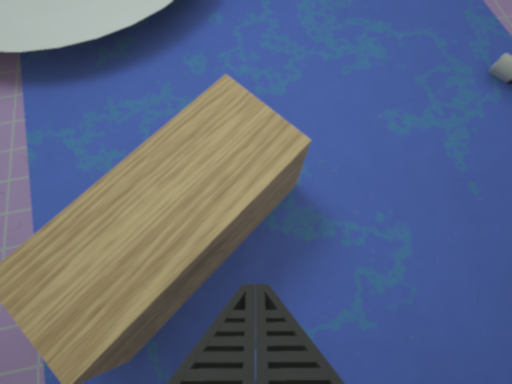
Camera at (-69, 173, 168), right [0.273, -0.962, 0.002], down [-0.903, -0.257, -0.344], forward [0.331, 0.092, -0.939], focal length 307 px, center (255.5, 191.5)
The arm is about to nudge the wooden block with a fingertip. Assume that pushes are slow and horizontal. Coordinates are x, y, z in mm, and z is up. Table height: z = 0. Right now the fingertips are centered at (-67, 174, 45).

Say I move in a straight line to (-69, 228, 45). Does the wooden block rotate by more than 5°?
Yes.

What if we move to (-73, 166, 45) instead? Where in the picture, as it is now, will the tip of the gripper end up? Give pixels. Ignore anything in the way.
(271, 320)

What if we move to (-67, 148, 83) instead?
(355, 323)

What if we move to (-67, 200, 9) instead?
(205, 283)

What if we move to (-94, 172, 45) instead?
(240, 380)

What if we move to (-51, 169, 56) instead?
(281, 255)

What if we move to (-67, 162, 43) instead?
(286, 306)
